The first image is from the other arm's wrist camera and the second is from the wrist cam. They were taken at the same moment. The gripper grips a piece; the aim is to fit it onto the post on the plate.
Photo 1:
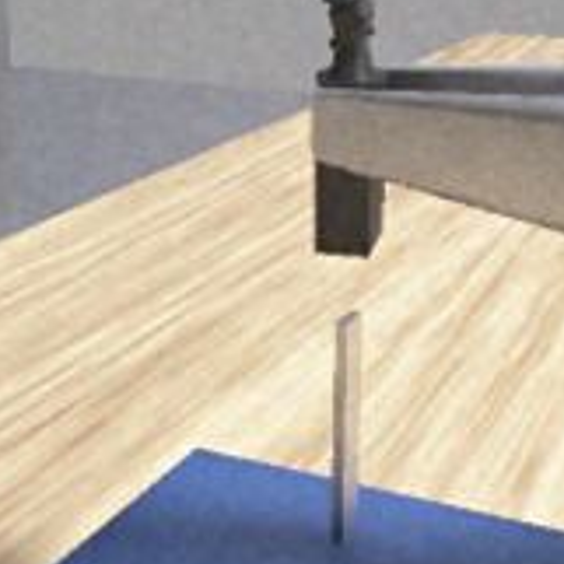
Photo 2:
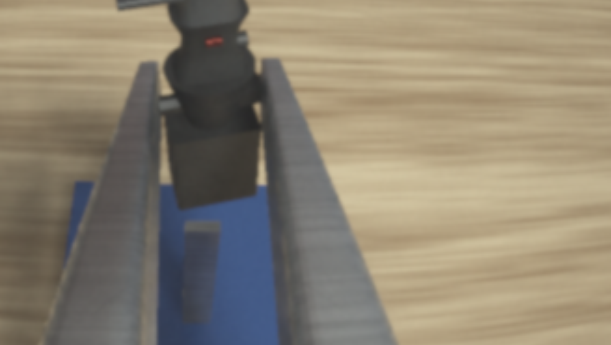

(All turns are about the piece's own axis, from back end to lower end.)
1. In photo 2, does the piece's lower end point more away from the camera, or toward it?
away
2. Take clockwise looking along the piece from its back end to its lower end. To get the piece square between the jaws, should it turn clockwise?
yes
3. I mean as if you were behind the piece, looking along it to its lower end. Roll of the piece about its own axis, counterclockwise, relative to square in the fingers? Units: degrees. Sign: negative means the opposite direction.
11.5
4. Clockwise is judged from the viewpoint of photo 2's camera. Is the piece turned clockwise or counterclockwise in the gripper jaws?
counterclockwise
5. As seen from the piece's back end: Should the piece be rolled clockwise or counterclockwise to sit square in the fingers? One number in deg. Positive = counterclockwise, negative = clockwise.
-11.5
